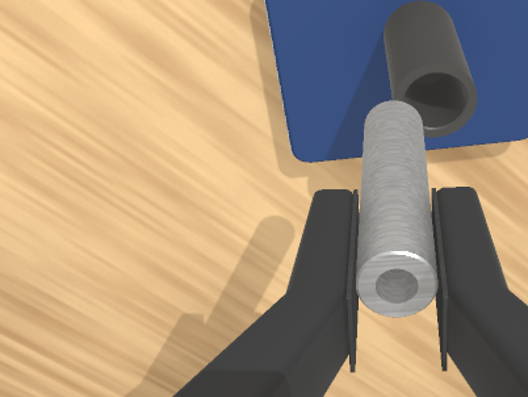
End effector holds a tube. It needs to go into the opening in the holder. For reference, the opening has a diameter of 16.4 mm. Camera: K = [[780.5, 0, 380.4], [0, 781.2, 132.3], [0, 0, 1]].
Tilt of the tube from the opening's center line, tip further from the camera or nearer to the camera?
further
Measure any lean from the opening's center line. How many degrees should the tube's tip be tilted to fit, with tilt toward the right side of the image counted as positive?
-3°
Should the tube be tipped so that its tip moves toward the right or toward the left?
Its tip should move toward the left.
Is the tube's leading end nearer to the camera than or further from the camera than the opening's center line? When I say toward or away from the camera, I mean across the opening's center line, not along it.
nearer
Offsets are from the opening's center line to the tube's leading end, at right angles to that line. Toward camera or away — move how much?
7.7 mm away from the camera.
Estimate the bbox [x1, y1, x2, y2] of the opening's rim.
[404, 73, 466, 128]
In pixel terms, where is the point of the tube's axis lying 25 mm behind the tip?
(394, 181)
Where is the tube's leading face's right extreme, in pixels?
(422, 122)
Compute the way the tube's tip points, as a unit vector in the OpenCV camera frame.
[0.01, -0.45, 0.89]
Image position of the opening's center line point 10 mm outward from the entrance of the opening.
(440, 120)
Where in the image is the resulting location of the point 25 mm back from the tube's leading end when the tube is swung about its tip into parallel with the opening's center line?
(402, 189)
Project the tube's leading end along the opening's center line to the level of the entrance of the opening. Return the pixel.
(387, 84)
